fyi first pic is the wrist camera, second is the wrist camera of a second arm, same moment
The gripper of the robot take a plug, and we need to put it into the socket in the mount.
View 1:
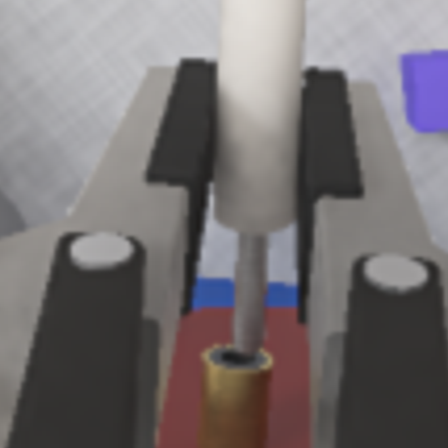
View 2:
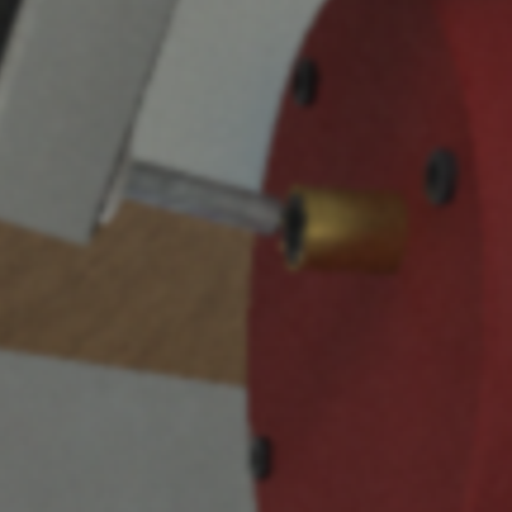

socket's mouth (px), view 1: x=237, y=358
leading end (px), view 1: x=248, y=349
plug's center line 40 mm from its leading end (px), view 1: x=261, y=40
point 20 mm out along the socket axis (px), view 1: x=249, y=198
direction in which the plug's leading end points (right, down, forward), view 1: [-0.04, 0.98, 0.20]
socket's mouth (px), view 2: x=294, y=228
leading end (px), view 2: x=278, y=218
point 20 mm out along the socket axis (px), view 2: x=102, y=218
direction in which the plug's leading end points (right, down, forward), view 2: [0.89, 0.19, 0.41]
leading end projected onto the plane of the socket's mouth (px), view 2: x=291, y=218
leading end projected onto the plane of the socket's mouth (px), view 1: x=247, y=360
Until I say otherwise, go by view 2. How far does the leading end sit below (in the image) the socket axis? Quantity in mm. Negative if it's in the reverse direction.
-1
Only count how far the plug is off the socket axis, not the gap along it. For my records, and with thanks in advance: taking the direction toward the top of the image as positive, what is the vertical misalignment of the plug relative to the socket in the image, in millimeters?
+1 mm
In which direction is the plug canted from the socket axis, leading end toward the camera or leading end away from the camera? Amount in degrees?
away, 4.4 deg
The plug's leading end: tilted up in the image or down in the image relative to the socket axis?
down
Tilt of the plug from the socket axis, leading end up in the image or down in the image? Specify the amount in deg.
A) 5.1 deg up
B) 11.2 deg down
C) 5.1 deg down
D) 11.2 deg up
B
